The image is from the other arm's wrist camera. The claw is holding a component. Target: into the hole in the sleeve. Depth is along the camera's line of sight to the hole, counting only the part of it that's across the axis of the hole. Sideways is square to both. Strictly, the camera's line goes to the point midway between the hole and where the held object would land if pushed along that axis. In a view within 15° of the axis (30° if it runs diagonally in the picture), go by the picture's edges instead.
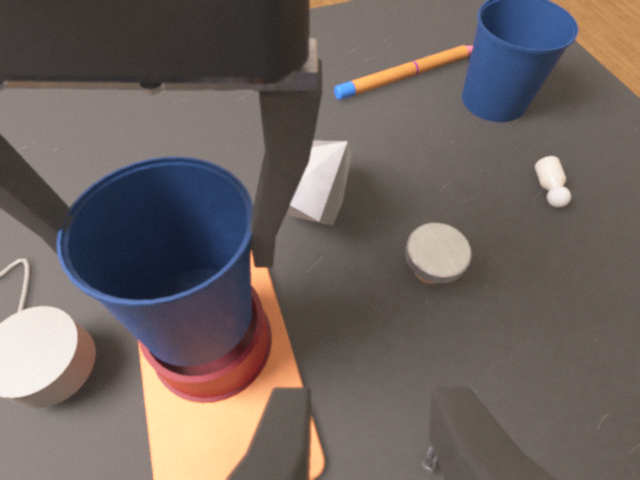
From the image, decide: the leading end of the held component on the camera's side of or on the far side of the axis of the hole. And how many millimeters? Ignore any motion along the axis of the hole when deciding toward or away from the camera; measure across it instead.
Camera's side, 0.7 mm
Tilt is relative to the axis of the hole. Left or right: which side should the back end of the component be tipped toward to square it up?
Left
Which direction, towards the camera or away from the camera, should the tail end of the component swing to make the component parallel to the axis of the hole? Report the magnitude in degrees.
Towards, 4 degrees
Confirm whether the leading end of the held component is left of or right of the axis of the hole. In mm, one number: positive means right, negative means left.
-0.5
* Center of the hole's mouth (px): (201, 320)
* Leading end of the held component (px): (196, 313)
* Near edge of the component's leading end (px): (220, 357)
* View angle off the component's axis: 31 degrees
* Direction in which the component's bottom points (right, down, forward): [-0.02, 0.61, 0.79]
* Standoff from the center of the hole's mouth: 9.6 mm
